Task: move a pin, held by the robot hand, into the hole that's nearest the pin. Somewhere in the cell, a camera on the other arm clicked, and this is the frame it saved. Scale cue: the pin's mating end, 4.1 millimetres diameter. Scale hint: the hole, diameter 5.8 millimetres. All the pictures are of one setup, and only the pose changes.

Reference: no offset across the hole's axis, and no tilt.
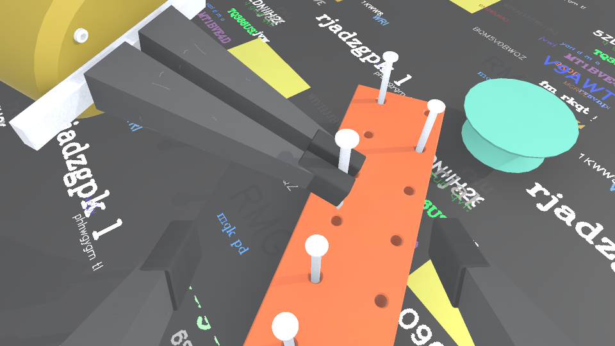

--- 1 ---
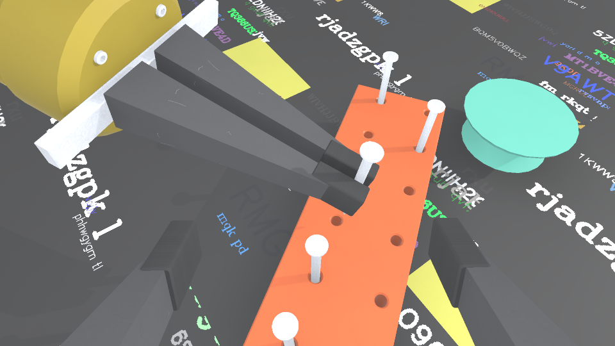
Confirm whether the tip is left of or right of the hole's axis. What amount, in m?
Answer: Right, 0.0034 m
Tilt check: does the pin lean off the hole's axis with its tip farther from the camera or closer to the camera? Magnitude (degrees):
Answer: Farther, 1.9°
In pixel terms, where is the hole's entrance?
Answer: [336, 220]
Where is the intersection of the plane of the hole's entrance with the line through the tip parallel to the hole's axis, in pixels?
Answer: [342, 223]
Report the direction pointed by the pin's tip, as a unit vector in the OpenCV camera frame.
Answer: [-0.12, 0.54, 0.83]

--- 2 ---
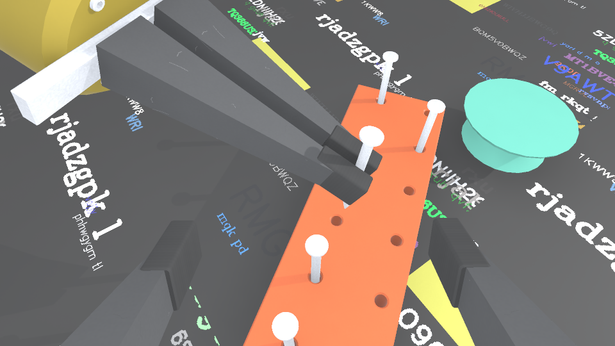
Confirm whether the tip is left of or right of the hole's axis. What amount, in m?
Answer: Right, 0.0033 m
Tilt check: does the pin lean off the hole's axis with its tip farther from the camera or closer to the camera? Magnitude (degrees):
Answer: Closer, 1.2°
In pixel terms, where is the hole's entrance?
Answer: [336, 220]
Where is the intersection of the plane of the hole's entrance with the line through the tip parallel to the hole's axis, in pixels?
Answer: [342, 222]
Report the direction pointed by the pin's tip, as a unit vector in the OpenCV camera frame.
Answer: [-0.12, 0.59, 0.80]

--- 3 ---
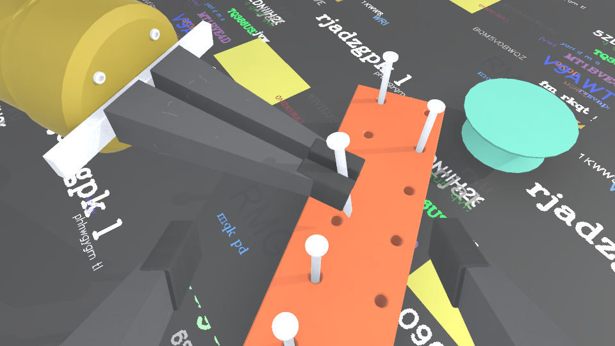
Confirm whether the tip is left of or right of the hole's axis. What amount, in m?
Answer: Right, 0.0059 m
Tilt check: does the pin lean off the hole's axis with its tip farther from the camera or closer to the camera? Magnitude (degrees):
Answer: Closer, 4.1°
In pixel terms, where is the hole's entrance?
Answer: [336, 220]
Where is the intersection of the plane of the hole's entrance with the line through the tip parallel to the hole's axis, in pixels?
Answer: [347, 224]
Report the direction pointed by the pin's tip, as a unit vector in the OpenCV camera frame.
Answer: [0.15, 0.66, 0.74]

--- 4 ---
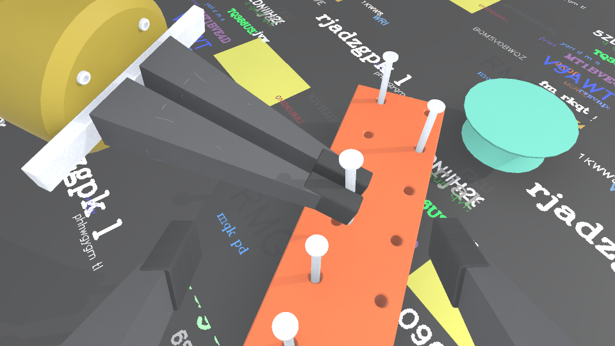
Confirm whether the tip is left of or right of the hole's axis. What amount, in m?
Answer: Right, 0.0065 m
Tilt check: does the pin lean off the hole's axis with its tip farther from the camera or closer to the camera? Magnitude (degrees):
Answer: Farther, 1.2°
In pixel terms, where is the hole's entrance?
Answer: [336, 220]
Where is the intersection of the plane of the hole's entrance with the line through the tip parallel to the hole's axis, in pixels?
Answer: [347, 231]
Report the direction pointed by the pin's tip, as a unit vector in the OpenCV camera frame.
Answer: [0.06, 0.58, 0.81]
